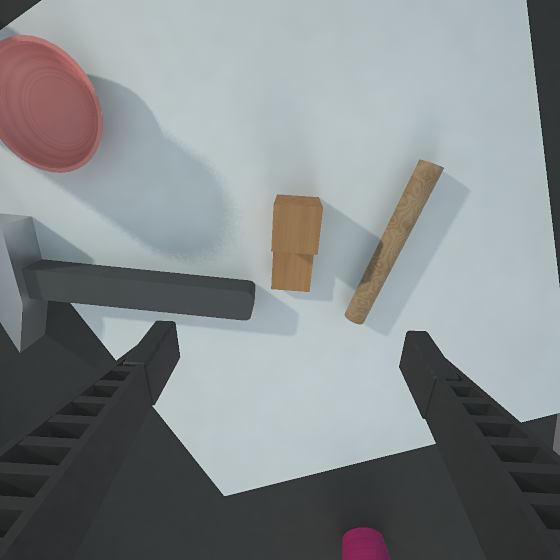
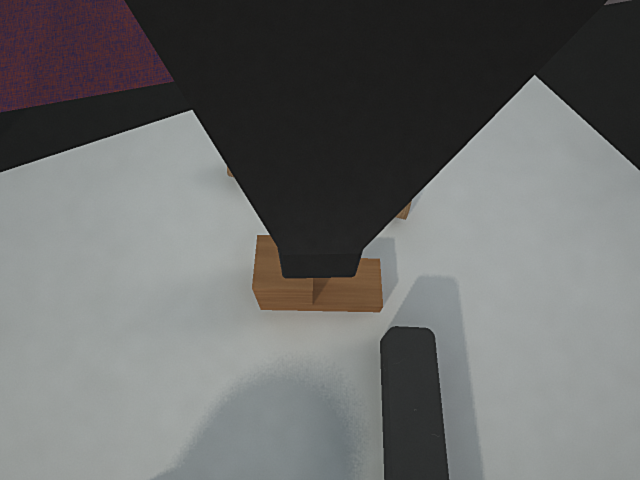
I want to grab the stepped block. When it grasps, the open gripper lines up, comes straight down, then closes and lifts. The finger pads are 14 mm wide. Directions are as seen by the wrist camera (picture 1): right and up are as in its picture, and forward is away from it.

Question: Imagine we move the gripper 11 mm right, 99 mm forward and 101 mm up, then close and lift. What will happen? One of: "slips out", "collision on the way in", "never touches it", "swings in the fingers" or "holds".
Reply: never touches it

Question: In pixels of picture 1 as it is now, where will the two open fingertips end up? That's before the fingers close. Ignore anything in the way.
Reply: [240, 169] and [362, 172]

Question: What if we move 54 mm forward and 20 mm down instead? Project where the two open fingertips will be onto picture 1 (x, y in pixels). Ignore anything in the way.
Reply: [210, 356] and [363, 363]

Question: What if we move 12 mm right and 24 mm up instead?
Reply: [209, 276] and [433, 284]

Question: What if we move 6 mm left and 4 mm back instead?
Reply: [158, 341] and [388, 350]

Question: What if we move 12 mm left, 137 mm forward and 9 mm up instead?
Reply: [218, 296] and [321, 300]

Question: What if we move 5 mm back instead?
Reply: [174, 342] and [406, 352]

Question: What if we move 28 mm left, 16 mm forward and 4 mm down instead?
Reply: [125, 343] and [320, 351]
